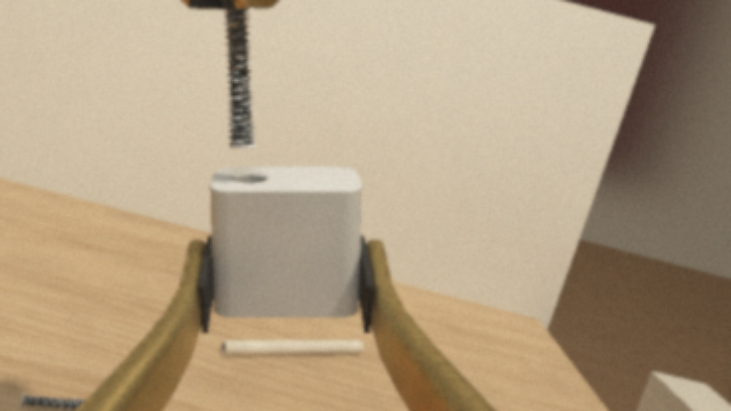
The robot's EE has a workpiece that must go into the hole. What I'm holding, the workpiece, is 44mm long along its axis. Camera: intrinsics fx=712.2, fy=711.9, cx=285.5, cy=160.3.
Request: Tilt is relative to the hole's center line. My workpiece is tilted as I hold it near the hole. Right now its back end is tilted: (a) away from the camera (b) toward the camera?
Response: a
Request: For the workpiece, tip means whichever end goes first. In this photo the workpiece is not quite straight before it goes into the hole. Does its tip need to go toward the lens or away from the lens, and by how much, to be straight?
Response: Away from the lens, 7°
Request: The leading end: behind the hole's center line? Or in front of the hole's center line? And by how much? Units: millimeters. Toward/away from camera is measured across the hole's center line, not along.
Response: 1.4 mm in front
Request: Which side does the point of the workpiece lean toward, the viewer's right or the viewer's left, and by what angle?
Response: The viewer's right, 2°
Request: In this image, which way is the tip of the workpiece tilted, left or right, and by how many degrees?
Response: Right, 2 degrees
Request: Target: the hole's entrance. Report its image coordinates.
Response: (250, 177)
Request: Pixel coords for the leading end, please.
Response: (242, 147)
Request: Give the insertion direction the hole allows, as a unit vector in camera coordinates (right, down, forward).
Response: [0.00, 0.97, 0.26]
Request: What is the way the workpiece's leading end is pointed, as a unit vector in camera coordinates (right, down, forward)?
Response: [0.04, 0.99, 0.13]
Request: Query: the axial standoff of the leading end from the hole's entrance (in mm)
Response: 7.2
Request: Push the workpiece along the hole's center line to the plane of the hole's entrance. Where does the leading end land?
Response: (243, 179)
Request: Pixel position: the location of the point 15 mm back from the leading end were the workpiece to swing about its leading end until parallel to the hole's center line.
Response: (241, 77)
